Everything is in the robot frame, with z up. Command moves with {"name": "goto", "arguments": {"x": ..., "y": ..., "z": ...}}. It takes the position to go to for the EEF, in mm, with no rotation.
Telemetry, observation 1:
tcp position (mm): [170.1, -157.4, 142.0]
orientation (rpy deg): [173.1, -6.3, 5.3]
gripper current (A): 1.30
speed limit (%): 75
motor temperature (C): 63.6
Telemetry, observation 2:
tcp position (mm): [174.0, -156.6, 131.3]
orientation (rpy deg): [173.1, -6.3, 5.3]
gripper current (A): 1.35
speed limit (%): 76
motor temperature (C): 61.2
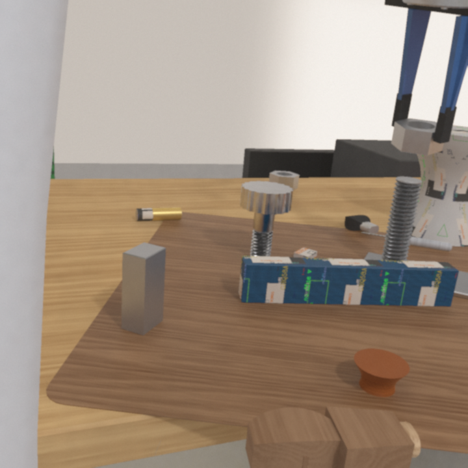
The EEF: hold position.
{"name": "goto", "arguments": {"x": 174.0, "y": -156.6, "z": 131.3}}
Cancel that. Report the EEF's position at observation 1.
[170.1, -157.4, 142.0]
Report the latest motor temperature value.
61.2 C
